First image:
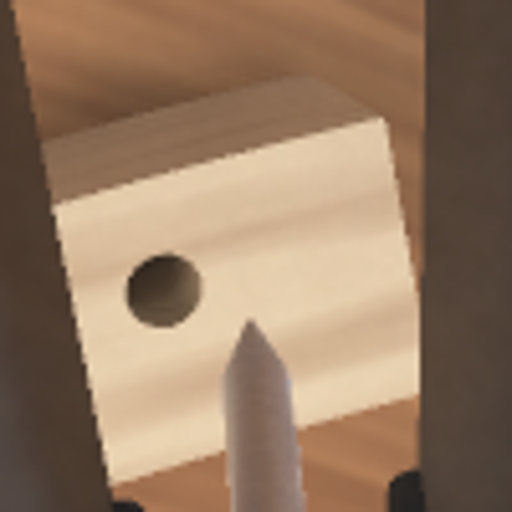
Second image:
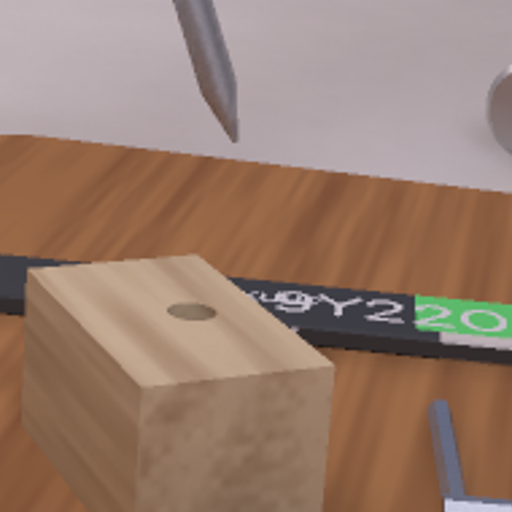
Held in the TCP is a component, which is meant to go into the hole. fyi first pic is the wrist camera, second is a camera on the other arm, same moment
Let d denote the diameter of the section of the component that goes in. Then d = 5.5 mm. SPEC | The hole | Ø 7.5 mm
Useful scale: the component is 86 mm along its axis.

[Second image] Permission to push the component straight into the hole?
No. Tilt the component's back end 20.6 degrees to the right and 6.2 degrees nearer to the camera, pivoting on its tip. Move the component 0.47 cm to the left. Then slide it straight in.
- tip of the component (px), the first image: [250, 323]
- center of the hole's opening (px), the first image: [164, 291]
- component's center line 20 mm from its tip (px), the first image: [264, 474]
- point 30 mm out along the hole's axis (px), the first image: [241, 385]
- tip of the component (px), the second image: [235, 142]
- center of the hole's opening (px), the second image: [191, 311]
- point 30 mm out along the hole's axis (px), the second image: [204, 118]
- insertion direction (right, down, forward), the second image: [-0.05, 0.96, 0.29]
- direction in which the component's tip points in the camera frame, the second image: [0.29, 0.94, 0.15]
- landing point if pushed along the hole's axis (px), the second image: [222, 315]
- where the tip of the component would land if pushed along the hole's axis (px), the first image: [179, 245]
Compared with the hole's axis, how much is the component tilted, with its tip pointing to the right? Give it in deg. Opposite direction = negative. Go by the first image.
11.2
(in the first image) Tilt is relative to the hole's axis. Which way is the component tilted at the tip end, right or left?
Right
